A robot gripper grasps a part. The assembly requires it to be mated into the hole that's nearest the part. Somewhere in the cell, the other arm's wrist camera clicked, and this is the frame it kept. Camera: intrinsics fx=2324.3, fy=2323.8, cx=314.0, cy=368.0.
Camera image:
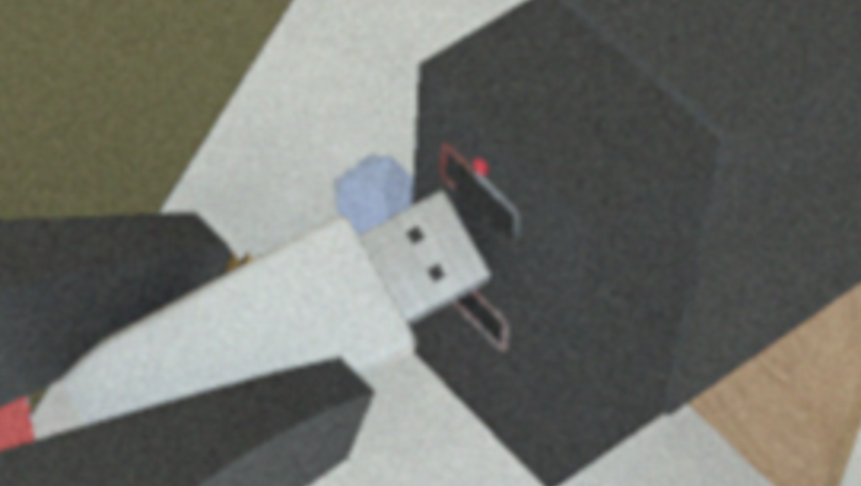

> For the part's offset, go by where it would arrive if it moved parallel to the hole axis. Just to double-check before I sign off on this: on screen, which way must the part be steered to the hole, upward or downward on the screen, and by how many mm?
Upward, 3 mm

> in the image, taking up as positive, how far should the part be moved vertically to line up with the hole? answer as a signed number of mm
+3 mm

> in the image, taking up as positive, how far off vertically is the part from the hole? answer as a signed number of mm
-3 mm

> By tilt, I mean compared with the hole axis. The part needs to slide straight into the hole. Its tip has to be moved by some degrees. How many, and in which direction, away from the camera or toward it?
18 degrees, away from the camera.

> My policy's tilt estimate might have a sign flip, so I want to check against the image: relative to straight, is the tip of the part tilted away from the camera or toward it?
The tip is tilted toward the camera.

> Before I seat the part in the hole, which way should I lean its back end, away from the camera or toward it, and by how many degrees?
Toward the camera, by 18 degrees.

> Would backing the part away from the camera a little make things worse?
Yes

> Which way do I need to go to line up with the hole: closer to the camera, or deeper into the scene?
Closer to the camera.

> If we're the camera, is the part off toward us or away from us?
away from us
